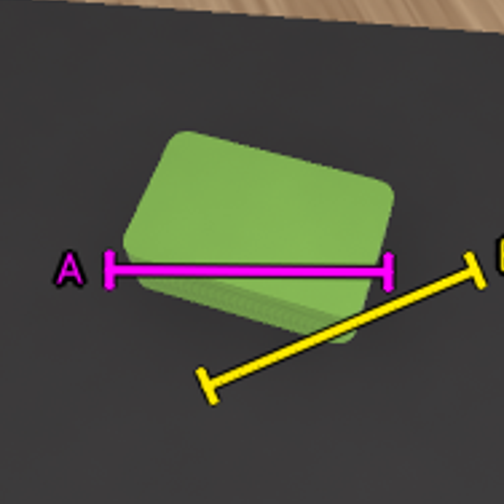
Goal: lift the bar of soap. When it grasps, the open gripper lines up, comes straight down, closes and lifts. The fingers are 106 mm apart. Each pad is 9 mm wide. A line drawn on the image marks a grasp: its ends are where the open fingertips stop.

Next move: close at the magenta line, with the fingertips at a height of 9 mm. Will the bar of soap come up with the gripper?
Yes.
